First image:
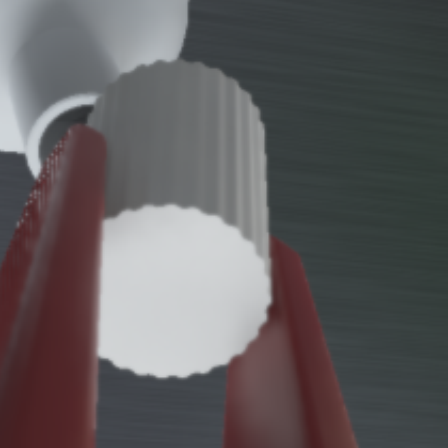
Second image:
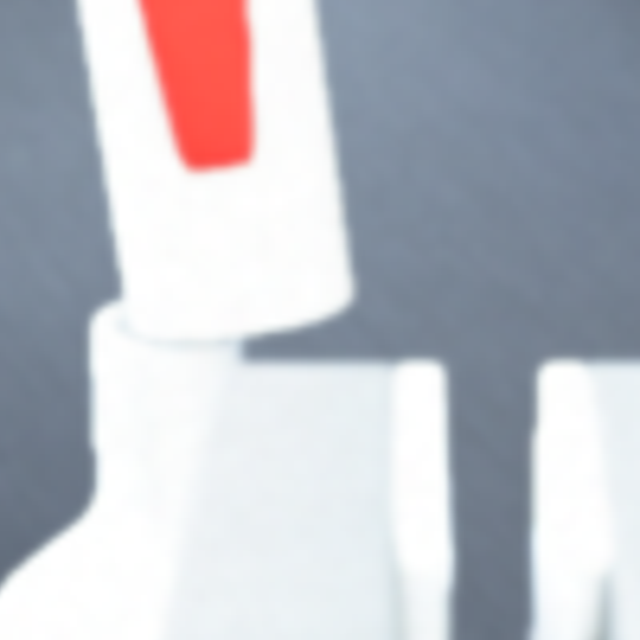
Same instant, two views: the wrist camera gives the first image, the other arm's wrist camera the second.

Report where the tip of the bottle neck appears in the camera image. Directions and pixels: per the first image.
(87, 147)

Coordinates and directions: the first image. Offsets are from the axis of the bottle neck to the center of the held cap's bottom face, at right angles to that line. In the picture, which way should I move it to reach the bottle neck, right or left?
left

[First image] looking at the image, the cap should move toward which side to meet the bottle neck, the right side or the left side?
the left side

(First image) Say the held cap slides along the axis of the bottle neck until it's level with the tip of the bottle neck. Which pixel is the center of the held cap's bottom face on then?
(166, 121)

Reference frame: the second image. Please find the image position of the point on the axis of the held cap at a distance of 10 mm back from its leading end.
(225, 195)

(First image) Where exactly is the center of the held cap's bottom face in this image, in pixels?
(174, 139)

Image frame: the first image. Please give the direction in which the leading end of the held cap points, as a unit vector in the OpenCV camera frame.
[0.06, -0.48, 0.87]

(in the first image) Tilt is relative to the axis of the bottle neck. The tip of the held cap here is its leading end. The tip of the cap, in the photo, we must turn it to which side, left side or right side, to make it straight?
left

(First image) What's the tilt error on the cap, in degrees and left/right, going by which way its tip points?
13° right

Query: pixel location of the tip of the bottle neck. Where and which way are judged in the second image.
(168, 324)

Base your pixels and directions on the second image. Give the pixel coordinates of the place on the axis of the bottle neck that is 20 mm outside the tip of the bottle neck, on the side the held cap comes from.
(161, 106)

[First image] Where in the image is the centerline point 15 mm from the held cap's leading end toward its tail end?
(170, 214)

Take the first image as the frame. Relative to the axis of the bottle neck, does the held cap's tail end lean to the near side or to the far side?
near side

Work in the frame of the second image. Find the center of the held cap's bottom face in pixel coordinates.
(242, 310)

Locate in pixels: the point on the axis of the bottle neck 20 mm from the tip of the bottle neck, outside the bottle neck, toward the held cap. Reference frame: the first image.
(124, 250)

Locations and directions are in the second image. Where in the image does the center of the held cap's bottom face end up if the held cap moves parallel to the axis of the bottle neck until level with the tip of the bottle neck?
(243, 350)

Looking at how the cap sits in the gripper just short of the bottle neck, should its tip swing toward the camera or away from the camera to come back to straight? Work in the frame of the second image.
Its tip should swing 12° away from the camera.

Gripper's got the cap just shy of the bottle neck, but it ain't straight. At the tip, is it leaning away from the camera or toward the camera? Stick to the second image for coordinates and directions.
Toward

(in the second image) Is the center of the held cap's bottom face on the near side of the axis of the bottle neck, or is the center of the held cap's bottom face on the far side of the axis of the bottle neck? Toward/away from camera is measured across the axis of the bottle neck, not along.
near side

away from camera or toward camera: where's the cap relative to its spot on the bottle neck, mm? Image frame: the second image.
toward camera, 6.1 mm
